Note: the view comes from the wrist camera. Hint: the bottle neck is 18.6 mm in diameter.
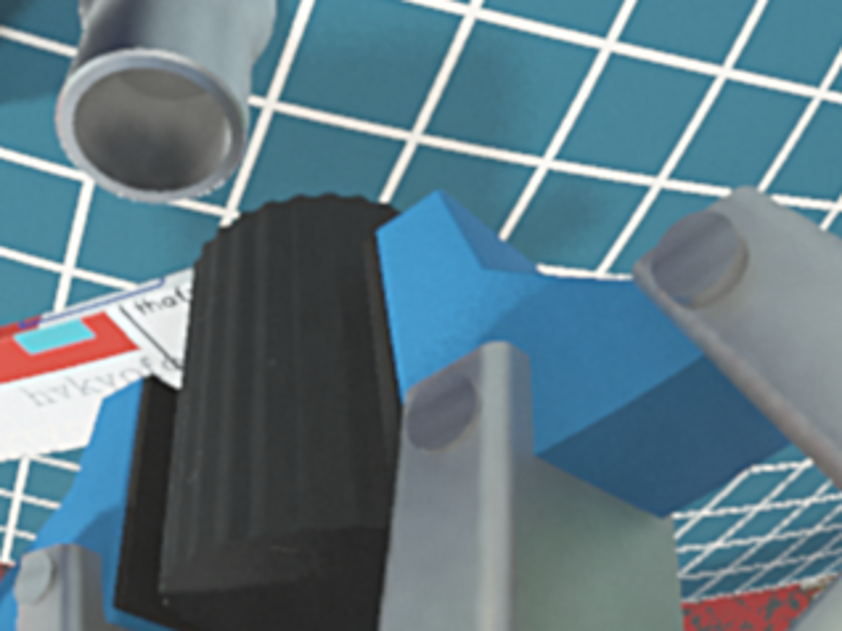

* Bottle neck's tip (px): (150, 133)
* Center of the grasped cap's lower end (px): (320, 286)
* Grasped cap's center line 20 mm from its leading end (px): (330, 472)
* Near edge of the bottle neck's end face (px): (150, 52)
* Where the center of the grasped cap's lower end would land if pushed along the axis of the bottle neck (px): (315, 203)
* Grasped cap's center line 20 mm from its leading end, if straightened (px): (330, 473)
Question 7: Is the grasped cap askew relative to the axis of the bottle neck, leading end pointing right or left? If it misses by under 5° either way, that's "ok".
ok
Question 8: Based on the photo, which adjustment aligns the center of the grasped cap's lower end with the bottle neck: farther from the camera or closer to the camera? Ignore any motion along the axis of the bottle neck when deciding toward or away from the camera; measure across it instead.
Closer
